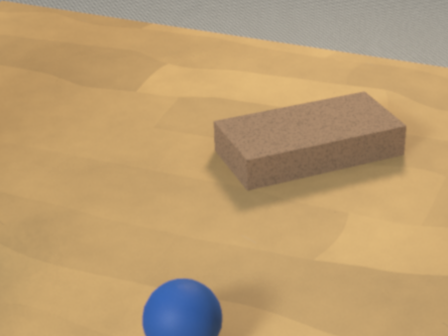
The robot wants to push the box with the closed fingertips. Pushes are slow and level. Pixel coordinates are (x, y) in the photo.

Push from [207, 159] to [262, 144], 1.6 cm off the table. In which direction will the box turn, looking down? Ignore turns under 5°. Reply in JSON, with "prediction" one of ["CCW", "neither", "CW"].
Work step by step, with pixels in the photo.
In the photo, it goes mostly right.
The center of mass is at [309, 138]. Projected to the push's height, it's at [309, 130].
The push's line passes through the center of mass.
Pushing right, through the center of mass, slides it with almost no turn.
Answer: {"prediction": "neither"}
